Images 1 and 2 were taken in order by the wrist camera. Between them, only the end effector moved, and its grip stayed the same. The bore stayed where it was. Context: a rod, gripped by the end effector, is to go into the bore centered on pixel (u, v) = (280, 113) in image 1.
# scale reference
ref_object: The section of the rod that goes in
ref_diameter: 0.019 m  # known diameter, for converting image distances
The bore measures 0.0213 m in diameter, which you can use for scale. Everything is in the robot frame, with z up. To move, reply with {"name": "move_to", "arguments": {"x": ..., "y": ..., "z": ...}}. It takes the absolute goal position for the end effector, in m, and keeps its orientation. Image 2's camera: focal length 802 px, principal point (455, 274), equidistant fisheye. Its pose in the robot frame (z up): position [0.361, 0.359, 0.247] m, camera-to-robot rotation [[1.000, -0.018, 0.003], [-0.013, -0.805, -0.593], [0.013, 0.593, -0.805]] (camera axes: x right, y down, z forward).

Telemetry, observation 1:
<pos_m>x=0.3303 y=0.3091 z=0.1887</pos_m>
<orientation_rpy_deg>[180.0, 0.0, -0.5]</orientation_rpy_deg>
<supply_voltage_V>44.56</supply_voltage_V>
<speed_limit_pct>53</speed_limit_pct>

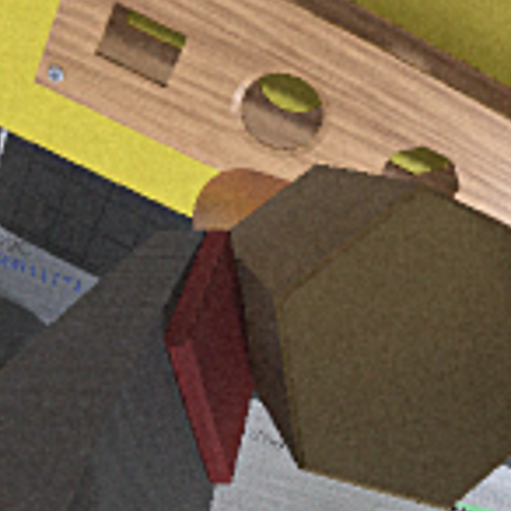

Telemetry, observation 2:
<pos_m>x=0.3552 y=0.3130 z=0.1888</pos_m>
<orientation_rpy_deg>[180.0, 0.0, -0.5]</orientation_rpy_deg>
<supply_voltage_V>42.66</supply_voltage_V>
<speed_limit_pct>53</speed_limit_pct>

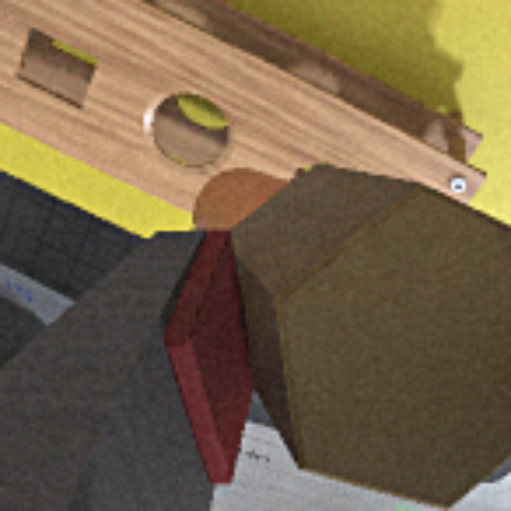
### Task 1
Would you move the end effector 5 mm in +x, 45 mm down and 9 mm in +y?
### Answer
{"name": "move_to", "arguments": {"x": 0.3602, "y": 0.3220, "z": 0.1438}}
